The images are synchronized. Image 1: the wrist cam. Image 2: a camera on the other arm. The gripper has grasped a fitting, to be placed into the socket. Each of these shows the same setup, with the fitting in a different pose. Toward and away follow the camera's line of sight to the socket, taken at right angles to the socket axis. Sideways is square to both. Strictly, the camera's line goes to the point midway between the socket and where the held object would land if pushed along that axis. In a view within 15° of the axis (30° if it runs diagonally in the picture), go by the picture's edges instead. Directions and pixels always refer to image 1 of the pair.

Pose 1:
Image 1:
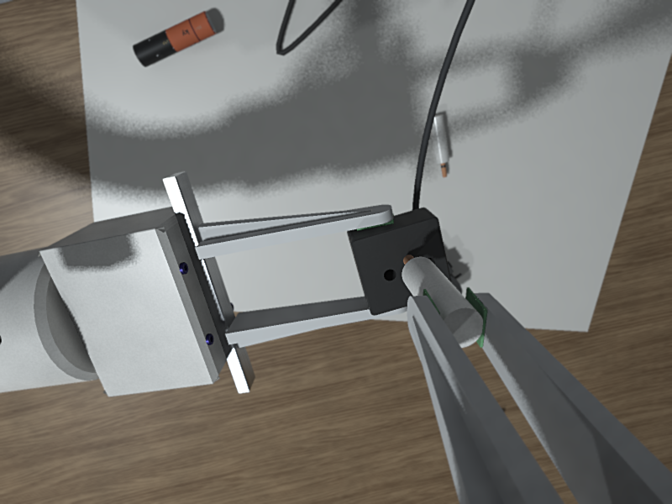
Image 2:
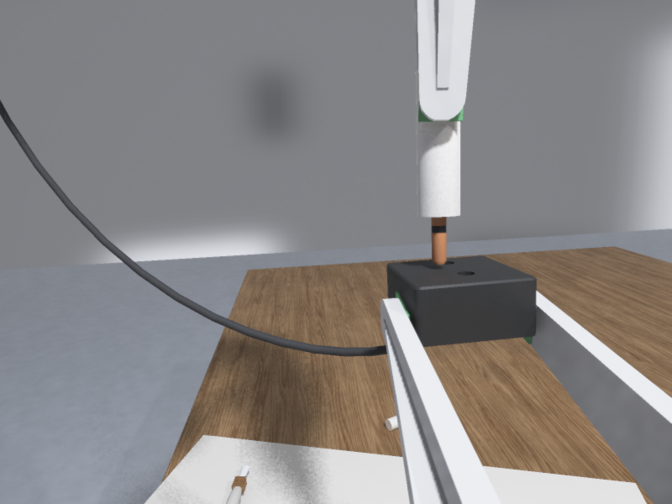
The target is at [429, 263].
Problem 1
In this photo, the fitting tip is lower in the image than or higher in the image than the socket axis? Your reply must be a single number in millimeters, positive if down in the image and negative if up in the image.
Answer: -2.8

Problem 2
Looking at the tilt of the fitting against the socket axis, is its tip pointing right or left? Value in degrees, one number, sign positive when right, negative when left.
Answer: -2

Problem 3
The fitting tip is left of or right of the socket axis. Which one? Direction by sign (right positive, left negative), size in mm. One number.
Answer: -8.9

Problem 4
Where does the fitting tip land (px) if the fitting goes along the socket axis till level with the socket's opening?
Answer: [407, 257]

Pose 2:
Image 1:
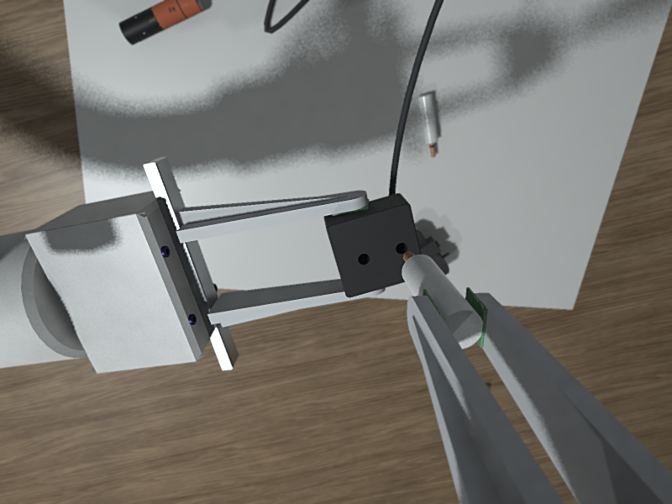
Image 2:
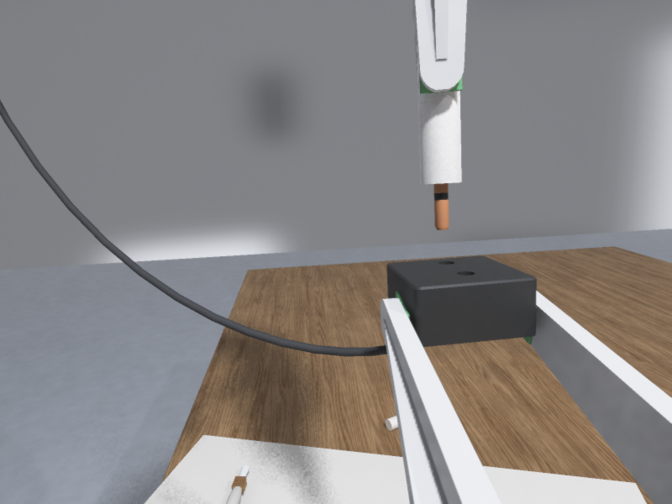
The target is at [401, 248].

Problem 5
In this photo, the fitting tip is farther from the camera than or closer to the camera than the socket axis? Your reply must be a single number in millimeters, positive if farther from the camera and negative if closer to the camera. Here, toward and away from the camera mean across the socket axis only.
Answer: -1.0

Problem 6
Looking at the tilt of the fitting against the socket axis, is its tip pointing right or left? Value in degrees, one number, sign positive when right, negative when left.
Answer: -2

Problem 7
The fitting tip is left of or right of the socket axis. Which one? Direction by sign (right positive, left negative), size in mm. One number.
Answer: +0.6

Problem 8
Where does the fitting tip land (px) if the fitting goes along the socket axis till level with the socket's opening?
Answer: [401, 245]
